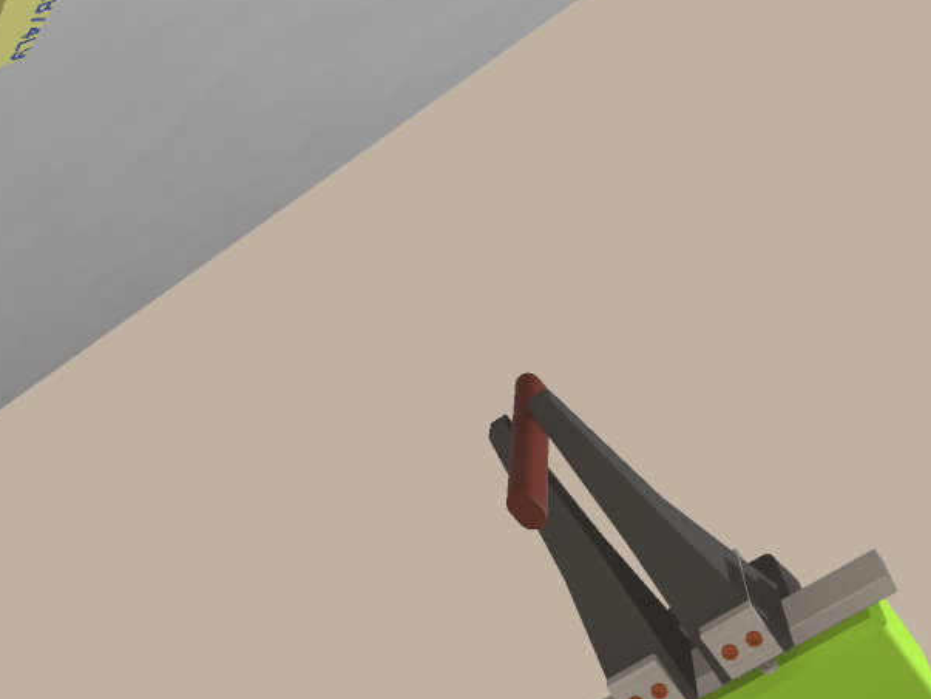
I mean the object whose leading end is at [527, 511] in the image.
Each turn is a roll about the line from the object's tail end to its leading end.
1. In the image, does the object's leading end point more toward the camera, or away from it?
toward

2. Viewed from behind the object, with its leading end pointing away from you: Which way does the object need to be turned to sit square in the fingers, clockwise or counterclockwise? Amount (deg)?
counterclockwise, 4°
